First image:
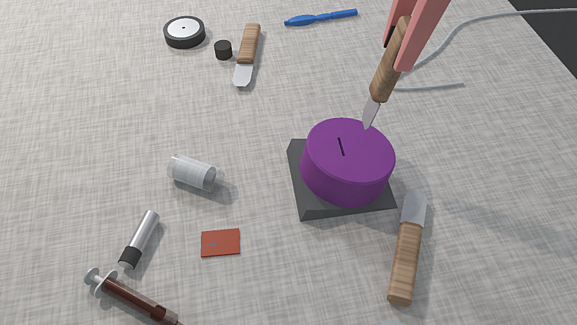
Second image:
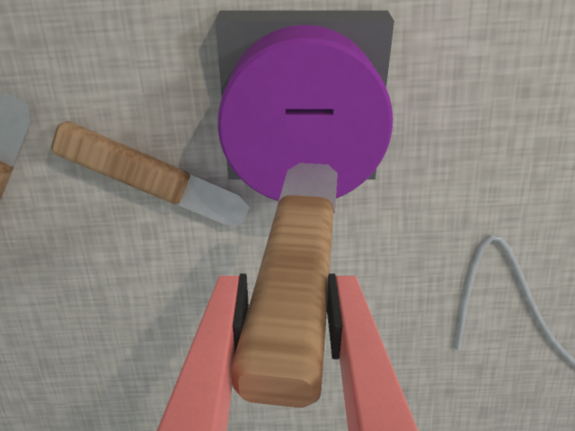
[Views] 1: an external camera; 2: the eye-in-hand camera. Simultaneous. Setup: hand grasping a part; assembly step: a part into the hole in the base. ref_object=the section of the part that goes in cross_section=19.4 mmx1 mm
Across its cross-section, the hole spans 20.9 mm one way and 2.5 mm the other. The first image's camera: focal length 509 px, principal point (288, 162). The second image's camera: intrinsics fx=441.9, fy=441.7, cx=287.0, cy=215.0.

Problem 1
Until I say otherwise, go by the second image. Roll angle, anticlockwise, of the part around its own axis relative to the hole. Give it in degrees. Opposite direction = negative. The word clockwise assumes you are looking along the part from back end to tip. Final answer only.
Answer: 0.0
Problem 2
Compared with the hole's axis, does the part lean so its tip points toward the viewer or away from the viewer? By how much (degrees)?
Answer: 1.7° away
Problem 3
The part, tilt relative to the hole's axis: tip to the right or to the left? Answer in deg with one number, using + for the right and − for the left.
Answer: 6.9
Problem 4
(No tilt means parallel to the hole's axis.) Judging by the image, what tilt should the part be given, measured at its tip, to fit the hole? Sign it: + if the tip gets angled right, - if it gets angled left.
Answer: -6.9°
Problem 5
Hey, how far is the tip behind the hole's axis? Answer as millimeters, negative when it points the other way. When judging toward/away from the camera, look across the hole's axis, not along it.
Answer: 12.7
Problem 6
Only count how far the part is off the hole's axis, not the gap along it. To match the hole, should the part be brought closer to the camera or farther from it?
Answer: Closer
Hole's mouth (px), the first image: (341, 146)
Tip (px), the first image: (363, 124)
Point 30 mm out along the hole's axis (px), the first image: (350, 121)
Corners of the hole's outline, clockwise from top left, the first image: (337, 137), (340, 137), (345, 155), (342, 155)
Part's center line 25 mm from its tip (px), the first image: (372, 104)
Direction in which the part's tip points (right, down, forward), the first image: [-0.17, 0.56, 0.81]
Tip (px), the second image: (313, 164)
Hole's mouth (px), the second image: (309, 112)
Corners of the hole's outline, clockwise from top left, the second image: (285, 109), (333, 109), (332, 115), (285, 115)
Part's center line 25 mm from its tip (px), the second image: (308, 193)
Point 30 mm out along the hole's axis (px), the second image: (312, 139)
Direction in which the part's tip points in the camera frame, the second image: [0.12, -0.52, 0.84]
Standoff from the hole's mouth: 25.6 mm
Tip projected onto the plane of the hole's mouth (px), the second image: (311, 139)
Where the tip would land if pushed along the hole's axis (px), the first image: (355, 145)
